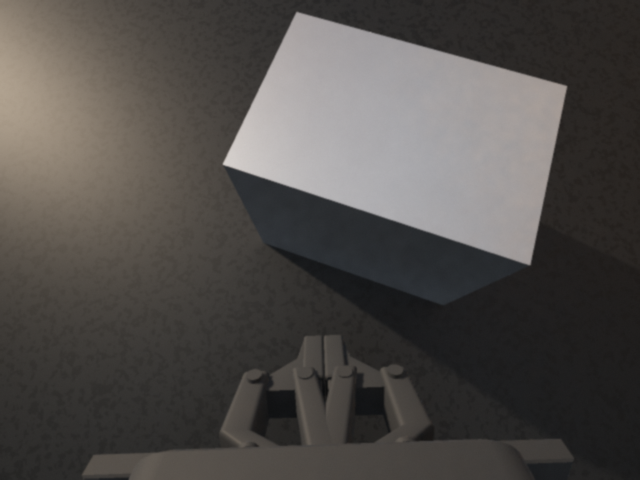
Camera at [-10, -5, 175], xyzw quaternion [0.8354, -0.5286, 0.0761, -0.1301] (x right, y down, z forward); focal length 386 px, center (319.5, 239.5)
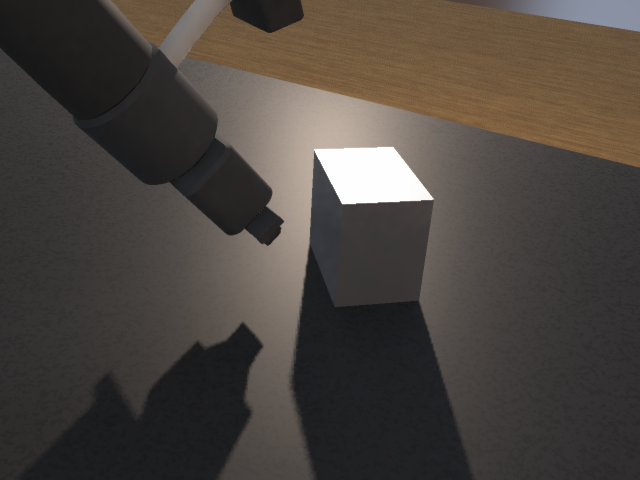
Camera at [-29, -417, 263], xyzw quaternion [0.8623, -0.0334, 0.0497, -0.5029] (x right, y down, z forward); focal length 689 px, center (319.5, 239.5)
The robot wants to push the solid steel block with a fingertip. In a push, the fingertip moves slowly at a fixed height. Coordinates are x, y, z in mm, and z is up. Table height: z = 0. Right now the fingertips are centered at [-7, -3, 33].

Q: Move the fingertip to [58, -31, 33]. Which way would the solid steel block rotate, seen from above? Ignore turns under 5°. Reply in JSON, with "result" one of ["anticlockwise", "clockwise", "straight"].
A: {"result": "anticlockwise"}
